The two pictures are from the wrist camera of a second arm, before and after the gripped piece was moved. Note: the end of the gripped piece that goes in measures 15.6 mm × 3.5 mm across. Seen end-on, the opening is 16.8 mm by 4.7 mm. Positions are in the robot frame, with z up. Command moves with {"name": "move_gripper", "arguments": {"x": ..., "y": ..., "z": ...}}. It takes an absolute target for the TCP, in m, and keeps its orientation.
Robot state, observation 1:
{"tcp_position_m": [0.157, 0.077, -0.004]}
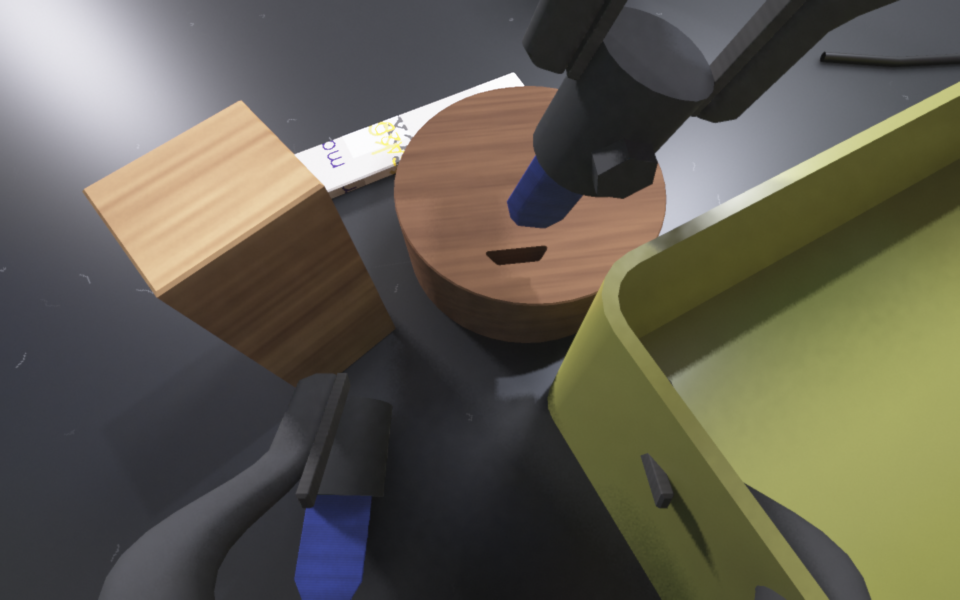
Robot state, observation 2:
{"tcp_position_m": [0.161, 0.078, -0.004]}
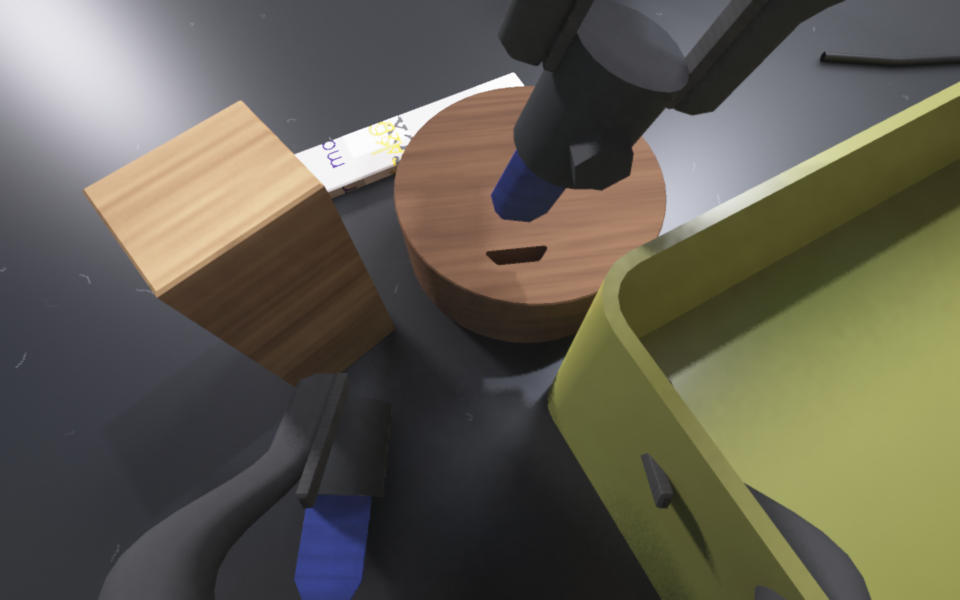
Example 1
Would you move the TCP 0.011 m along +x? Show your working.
Now at [0.161, 0.078, -0.004]
Move by [0.011, 0.000, 0.000]
x: 0.161 + 0.011 = 0.172
y: 0.078 + 0.000 = 0.078
z: -0.004 + 0.000 = -0.004
=> {"name": "move_gripper", "arguments": {"x": 0.172, "y": 0.078, "z": -0.004}}
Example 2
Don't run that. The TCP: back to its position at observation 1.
{"name": "move_gripper", "arguments": {"x": 0.157, "y": 0.077, "z": -0.004}}
